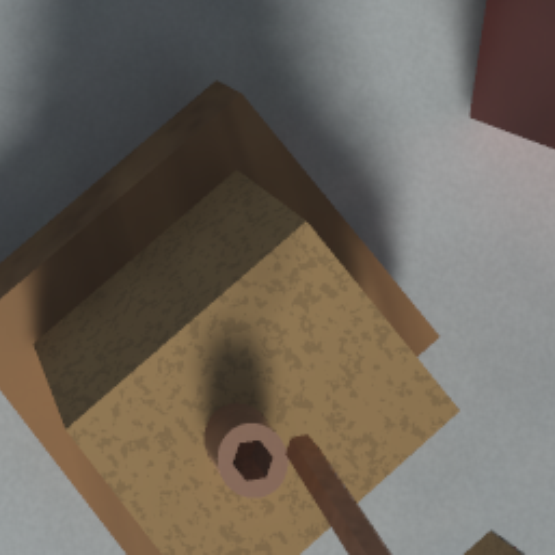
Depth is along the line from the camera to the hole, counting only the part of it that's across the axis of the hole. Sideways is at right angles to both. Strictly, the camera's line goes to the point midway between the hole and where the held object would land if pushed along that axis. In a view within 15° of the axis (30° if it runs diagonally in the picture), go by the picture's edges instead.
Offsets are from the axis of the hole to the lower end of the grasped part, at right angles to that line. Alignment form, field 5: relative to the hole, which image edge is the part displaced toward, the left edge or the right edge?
Right edge

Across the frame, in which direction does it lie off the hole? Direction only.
right

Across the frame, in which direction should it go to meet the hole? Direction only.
left

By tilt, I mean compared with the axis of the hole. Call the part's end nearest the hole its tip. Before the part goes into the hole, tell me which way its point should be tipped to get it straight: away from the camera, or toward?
Away

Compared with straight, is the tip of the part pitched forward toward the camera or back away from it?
The tip is pitched forward toward the camera.

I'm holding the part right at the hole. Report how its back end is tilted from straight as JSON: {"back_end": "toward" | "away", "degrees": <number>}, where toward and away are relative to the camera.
{"back_end": "away", "degrees": 5}
